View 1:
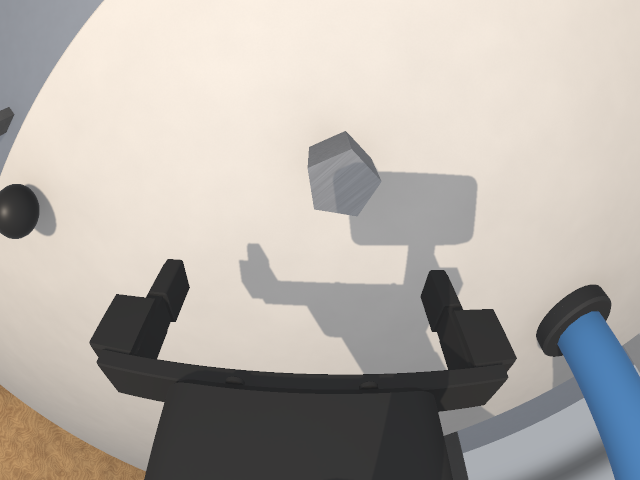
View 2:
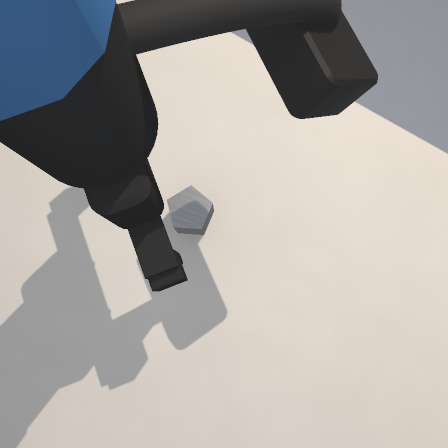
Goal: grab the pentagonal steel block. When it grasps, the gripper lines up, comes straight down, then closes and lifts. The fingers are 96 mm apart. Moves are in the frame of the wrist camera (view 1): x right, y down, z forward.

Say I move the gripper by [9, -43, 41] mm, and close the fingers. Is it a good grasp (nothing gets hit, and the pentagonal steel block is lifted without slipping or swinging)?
Yes

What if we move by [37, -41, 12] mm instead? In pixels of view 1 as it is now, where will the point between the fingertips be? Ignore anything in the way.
[391, 180]

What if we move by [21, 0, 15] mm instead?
[354, 276]

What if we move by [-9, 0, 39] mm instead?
[291, 271]

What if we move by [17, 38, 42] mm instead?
[340, 340]
